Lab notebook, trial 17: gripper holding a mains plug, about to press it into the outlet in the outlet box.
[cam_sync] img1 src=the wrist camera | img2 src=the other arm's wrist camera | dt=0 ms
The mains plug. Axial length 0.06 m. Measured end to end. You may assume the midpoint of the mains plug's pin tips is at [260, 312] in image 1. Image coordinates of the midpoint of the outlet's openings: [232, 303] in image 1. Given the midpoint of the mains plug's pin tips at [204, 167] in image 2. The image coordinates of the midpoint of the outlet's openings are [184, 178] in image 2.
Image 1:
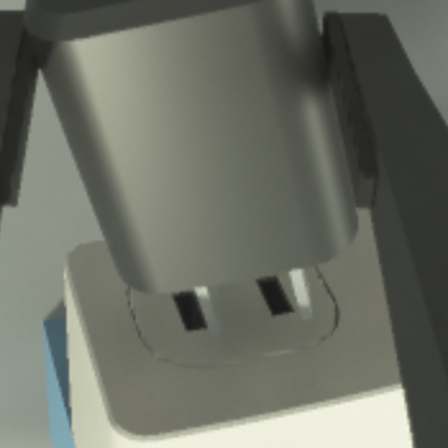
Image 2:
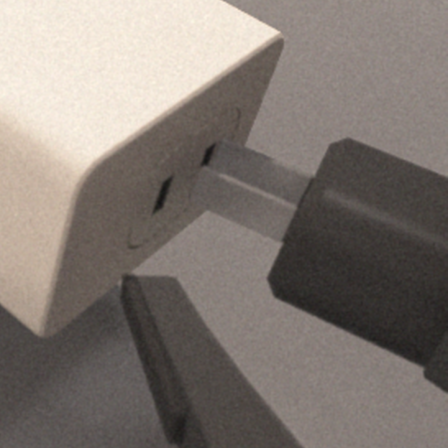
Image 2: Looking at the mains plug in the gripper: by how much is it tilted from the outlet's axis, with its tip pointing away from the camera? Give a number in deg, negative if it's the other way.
-11
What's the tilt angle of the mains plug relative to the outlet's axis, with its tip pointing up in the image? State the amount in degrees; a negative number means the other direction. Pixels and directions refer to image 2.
-10
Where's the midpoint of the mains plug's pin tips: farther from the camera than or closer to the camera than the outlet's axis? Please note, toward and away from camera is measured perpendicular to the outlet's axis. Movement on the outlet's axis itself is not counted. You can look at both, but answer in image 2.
Closer
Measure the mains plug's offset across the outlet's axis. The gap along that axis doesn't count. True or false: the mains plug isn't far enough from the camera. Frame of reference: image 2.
True
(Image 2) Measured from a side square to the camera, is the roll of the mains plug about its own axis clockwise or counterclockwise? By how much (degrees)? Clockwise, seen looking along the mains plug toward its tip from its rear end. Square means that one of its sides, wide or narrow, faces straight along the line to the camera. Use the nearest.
26 degrees counterclockwise
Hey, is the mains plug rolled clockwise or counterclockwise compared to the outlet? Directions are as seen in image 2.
Clockwise
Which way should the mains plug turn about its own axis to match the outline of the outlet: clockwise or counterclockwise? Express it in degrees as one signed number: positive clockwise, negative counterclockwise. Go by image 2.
-14
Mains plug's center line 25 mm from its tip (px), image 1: [223, 186]
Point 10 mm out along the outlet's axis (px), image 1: [236, 252]
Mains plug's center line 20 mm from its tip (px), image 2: [324, 220]
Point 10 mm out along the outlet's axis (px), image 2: [233, 211]
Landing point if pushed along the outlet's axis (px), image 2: [187, 156]
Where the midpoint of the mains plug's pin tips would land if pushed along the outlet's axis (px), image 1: [259, 330]
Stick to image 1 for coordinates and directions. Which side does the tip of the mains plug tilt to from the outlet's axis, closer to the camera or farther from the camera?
Farther
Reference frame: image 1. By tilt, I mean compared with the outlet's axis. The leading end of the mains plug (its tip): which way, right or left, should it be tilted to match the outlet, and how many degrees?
Left, 14°
